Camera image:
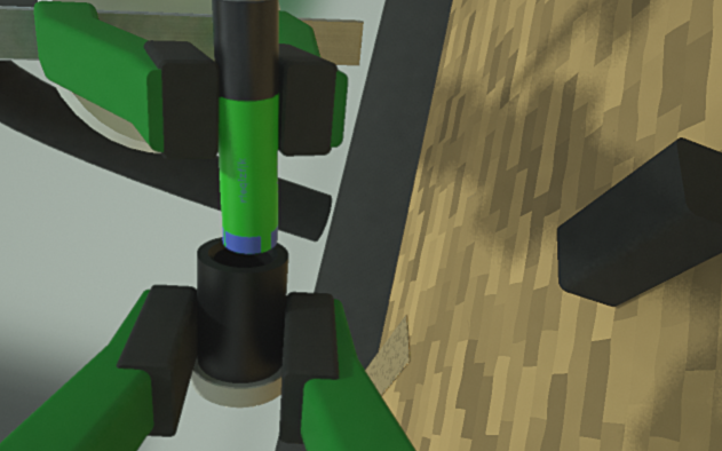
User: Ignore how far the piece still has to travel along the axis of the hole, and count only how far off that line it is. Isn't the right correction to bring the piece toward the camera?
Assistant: No
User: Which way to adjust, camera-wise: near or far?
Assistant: Far.
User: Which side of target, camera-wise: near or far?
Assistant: Near.
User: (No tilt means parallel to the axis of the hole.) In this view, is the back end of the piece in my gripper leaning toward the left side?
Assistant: Yes
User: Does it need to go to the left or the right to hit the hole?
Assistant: left
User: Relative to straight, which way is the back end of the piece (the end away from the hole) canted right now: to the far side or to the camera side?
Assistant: Camera side
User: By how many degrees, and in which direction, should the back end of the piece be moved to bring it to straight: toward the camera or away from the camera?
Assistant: 6°, away from the camera
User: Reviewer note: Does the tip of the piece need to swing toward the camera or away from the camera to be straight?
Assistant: The tip needs to swing 6° toward the camera.
